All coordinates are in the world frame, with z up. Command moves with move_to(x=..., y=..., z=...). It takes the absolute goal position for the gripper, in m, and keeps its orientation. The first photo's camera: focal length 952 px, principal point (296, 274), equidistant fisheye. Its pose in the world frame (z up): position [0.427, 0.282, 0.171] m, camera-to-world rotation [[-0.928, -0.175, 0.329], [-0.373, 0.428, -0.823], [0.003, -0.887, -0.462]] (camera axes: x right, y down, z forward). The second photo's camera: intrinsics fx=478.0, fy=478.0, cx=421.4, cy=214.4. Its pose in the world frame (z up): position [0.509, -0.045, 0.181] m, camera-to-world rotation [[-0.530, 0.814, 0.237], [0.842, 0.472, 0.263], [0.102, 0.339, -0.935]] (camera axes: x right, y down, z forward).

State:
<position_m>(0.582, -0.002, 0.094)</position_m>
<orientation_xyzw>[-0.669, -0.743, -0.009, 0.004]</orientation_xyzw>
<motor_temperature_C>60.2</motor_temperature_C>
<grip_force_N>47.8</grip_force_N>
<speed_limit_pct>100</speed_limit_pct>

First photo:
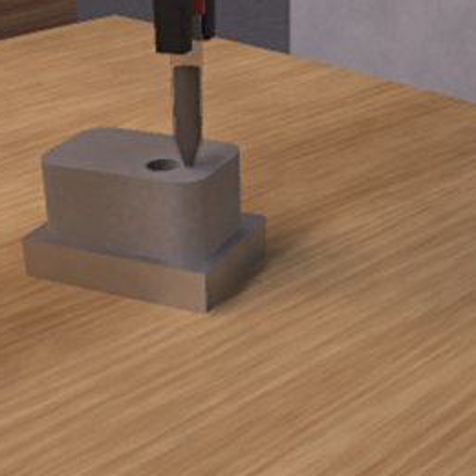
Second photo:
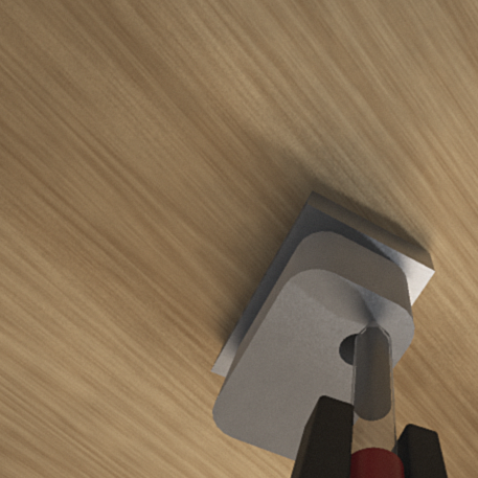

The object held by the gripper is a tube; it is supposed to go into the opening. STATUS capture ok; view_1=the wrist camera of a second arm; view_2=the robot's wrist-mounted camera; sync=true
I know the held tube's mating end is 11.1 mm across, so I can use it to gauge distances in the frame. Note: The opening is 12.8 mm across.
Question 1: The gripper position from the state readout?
(0.582, -0.002, 0.094)
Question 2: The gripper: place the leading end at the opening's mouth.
move_to(x=0.593, y=-0.001, z=0.094)
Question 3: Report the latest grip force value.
47.8 N
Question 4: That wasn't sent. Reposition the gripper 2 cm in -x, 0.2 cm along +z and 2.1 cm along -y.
move_to(x=0.562, y=-0.023, z=0.096)
